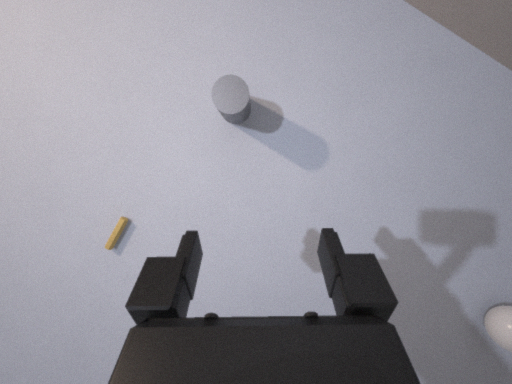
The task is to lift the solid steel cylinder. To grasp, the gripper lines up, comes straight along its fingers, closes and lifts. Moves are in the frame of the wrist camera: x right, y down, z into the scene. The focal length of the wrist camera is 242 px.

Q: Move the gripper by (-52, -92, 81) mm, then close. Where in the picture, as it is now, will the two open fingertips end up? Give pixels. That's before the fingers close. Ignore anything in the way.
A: (162, 117) and (234, 116)

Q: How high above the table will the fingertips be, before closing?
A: 33 mm

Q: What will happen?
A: A finger hits the solid steel cylinder on the way in.

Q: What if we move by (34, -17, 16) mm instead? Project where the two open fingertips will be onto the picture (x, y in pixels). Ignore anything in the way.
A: (262, 207) and (367, 205)

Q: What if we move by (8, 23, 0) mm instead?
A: (215, 286) and (333, 284)
